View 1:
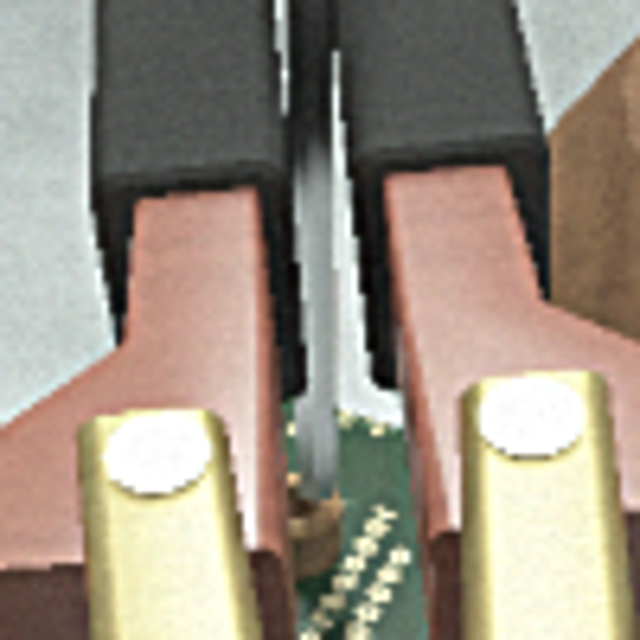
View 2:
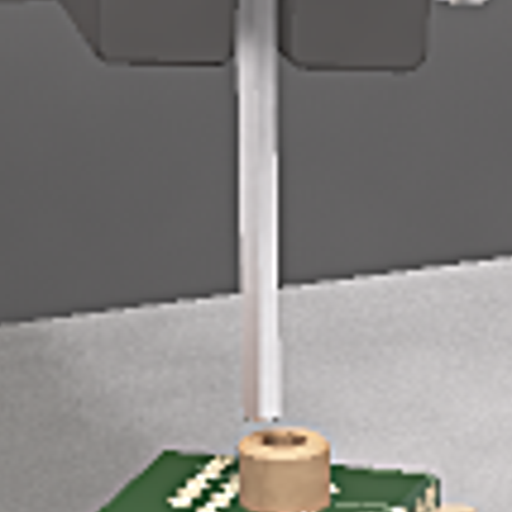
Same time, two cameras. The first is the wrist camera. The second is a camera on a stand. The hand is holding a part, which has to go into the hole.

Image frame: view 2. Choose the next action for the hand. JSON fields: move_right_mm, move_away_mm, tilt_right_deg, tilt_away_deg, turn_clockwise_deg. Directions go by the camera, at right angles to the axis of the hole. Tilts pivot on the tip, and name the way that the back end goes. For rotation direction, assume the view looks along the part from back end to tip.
{"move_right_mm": 1.6, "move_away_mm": -0.5, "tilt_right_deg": -1, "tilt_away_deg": -2, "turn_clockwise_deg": 20}
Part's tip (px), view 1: (317, 489)
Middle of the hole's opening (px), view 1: (295, 500)
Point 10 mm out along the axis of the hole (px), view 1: (296, 399)
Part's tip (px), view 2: (261, 416)
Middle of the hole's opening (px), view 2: (283, 440)
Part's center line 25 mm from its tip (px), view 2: (256, 89)
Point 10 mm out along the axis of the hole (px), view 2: (278, 311)
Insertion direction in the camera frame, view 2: [0.06, 0.98, 0.17]
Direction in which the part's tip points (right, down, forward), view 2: [0.03, 0.99, 0.14]
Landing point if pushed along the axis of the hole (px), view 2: (261, 438)
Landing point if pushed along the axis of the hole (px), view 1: (316, 506)
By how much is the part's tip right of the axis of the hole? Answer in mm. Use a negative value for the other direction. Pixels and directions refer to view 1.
1.5
